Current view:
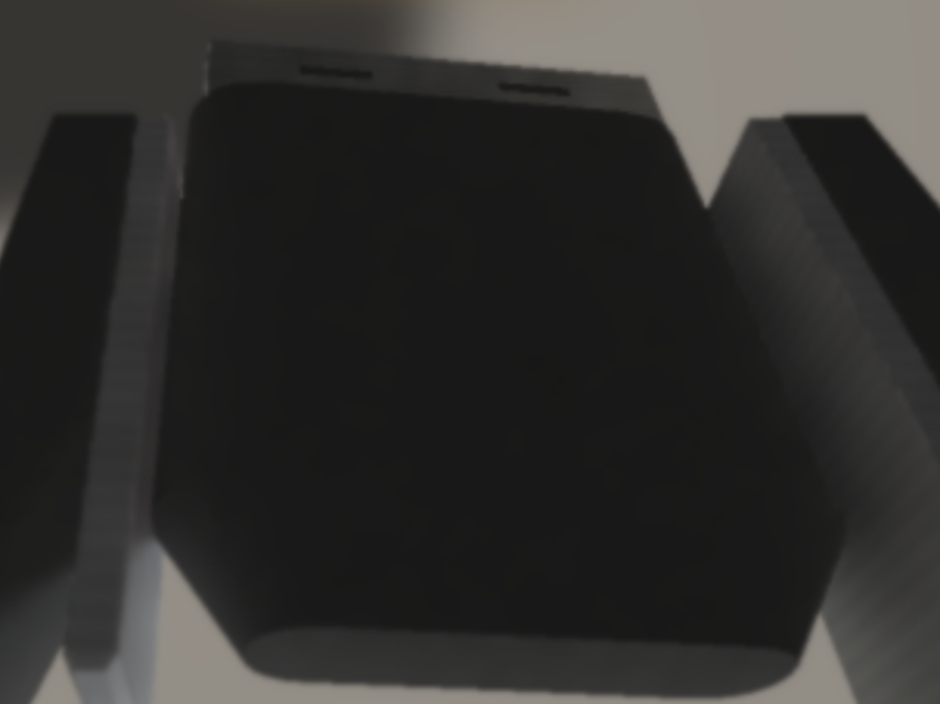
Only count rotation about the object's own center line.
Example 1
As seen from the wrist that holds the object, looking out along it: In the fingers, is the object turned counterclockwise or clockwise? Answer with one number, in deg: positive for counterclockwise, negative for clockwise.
-6
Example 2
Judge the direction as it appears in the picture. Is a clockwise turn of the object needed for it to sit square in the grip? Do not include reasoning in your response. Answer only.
no
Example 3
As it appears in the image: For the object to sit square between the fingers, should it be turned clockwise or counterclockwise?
counterclockwise
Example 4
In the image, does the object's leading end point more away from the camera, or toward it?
away
